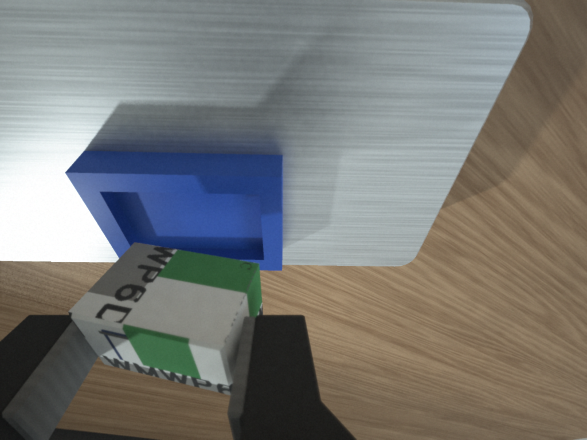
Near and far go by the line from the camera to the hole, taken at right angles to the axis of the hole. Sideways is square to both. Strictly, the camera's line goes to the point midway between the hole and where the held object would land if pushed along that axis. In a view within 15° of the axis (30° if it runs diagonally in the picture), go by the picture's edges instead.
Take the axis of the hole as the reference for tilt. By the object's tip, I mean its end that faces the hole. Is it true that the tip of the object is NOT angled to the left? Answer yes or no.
yes

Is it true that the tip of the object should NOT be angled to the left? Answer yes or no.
no

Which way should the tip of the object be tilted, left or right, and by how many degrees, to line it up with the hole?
Left, 14 degrees

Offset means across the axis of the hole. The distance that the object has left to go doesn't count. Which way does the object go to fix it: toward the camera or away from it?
Toward the camera, 1 mm.

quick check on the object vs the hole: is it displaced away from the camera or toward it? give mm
away from the camera, 1 mm

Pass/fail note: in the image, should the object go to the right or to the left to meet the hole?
To the left

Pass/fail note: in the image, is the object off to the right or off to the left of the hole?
Off to the right

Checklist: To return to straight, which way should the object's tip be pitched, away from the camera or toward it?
The tip should be pitched 3° toward the camera.

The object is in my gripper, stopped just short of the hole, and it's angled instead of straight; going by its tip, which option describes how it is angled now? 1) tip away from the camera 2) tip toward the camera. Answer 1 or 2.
1

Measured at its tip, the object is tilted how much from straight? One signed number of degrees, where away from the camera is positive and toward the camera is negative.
+3°
